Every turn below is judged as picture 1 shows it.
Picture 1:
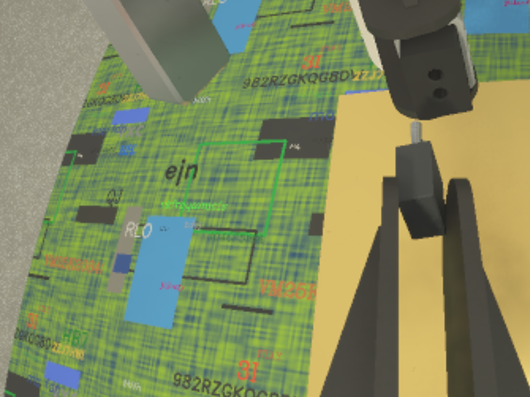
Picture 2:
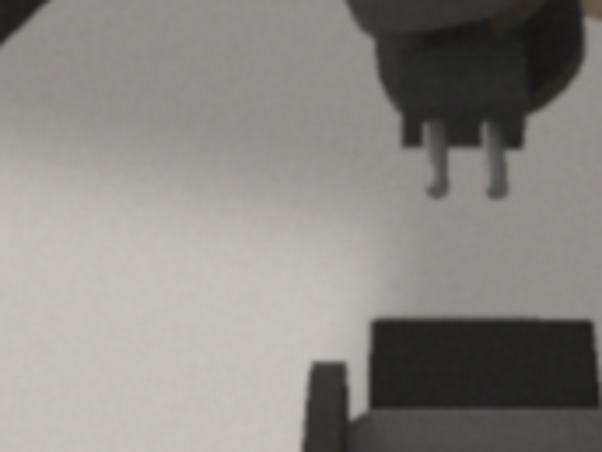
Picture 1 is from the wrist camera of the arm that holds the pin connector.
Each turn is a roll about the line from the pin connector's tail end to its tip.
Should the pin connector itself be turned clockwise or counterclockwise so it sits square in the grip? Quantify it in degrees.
clockwise, 17 deg
